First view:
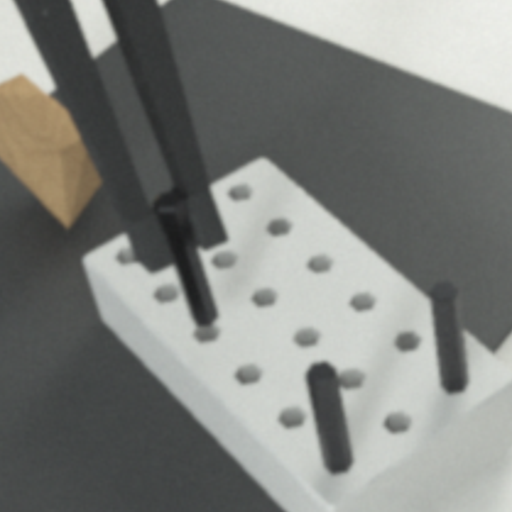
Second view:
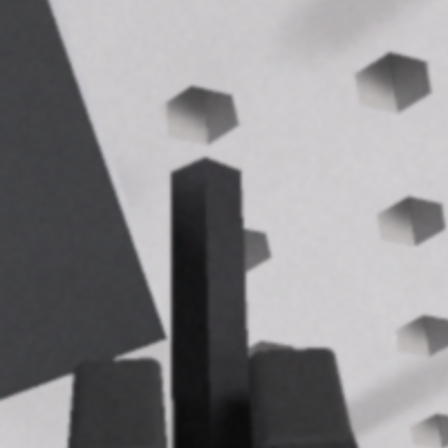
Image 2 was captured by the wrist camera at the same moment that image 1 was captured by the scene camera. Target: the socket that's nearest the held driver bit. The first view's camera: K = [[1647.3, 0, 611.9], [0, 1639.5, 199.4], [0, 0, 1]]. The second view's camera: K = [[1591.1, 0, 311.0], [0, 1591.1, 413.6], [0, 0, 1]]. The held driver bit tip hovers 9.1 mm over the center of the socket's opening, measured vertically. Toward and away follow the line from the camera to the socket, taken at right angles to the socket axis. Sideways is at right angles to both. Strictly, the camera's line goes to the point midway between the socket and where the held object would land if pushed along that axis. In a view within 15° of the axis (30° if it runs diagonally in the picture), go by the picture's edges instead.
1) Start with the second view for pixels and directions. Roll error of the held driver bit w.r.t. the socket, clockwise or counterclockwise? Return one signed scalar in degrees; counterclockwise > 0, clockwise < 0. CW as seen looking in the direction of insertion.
-9
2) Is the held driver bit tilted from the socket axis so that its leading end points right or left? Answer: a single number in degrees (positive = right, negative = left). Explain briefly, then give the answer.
Leading end at [206, 181]
30 mm back along its center line: [210, 382]
If it were straight, that would be at [220, 382]
The difference has a component of 10.0 px left
At about 9.21 px/mm, that's 10.0 / 9.21 = 1.1 mm
Its rear end leans asin(1.1 / 30) = 2° that way, so its leading end points right
Answer: 2
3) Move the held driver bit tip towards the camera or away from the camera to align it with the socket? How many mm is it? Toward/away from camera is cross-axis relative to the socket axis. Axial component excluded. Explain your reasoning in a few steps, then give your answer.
The second view: leading end at [206, 181], socket at [199, 116]
The first view: leading end at [205, 318], socket at [207, 332]
Let g be the gap along the axis, d the offset away from the second view's camera, and s the offset to the right in the second view
s ≈ 0.2 mm
In the second view it looks 7.8 mm out along the axis: 0.69 g + 0.72 d = 7.8
In the first view it looks 4.8 mm out along the axis: 0.68 g - 0.71 d + 0.18 s = 4.8
Solving: g = 9.2 mm, d = 2.1 mm
Answer: Towards, 2.1 mm
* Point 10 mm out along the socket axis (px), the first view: [201, 313]
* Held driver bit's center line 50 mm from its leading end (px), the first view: [172, 216]
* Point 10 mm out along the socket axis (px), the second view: [204, 175]
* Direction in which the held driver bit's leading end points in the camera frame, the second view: [-0.05, -0.81, 0.58]
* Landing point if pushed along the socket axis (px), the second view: [202, 128]
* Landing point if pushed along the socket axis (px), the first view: [210, 336]
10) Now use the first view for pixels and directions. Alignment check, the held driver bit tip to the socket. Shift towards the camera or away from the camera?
Away
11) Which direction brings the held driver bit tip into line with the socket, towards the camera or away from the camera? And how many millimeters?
Away, 1.9 mm
